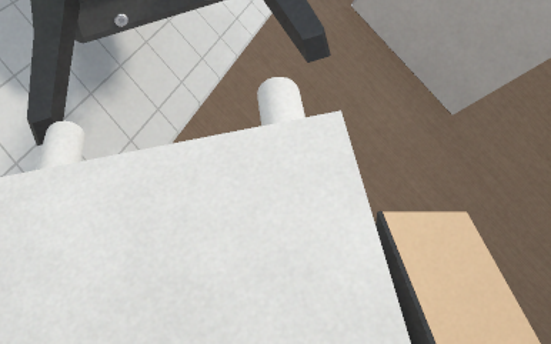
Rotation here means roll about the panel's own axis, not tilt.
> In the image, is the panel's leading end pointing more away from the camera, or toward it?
Away

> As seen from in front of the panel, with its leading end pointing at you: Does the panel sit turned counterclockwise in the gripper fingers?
No

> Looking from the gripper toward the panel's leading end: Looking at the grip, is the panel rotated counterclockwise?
Yes

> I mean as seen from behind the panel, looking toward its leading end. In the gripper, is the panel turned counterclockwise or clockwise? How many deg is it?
Counterclockwise, 16 degrees

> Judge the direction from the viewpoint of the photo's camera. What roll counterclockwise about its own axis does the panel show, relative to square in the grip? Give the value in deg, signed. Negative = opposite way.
16
